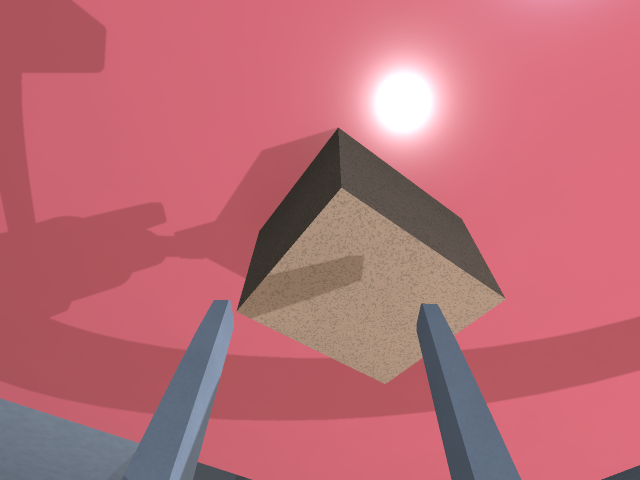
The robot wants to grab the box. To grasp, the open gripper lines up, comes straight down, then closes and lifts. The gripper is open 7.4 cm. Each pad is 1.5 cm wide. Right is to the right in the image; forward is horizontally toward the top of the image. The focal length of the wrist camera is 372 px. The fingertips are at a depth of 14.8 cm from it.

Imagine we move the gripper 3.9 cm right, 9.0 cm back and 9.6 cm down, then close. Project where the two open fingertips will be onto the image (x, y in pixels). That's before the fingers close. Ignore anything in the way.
(328, 303) and (428, 305)

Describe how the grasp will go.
It slips out as the fingers close.

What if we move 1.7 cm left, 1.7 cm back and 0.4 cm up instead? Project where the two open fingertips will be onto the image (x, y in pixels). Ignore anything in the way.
(194, 345) and (372, 349)

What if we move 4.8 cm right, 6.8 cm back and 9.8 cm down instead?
(340, 279) and (444, 281)

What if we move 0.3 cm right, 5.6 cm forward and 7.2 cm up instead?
(102, 390) and (586, 401)

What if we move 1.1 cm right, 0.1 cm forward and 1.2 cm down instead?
(264, 288) and (440, 292)

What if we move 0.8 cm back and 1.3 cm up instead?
(227, 349) and (422, 353)

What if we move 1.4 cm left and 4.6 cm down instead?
(223, 243) and (371, 245)

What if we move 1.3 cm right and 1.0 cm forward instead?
(261, 292) and (455, 296)

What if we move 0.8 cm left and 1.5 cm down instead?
(220, 285) and (392, 289)
